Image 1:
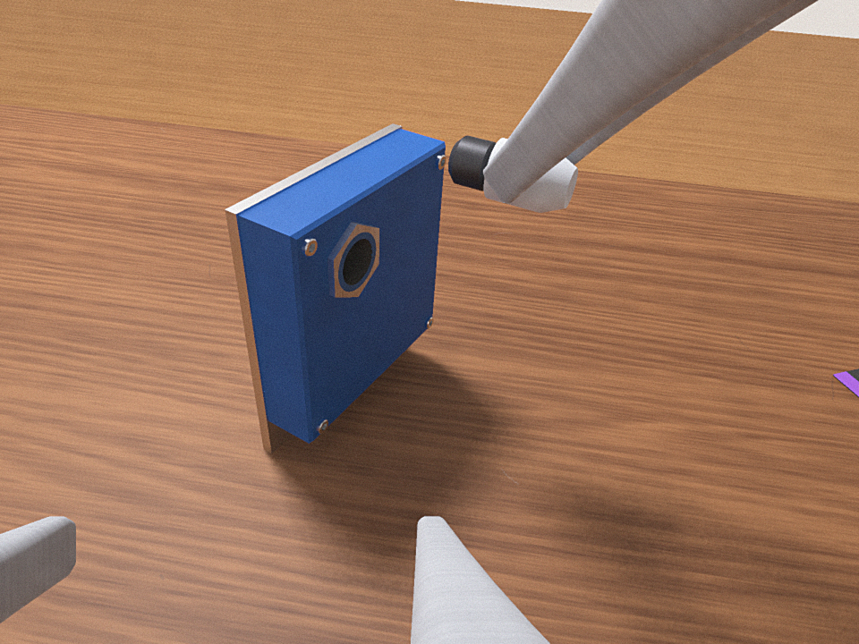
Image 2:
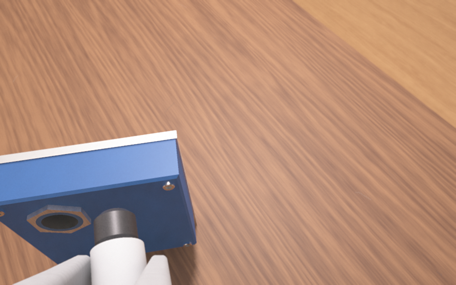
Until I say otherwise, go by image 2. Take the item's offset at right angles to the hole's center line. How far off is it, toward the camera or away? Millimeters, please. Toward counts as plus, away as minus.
+38.0 mm

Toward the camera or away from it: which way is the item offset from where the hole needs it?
Toward

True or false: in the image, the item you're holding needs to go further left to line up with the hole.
True

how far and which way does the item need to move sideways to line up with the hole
21.4 mm left

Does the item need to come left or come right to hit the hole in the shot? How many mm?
Left, 21.4 mm

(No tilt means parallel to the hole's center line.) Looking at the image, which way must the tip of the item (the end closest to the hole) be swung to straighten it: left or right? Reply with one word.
right
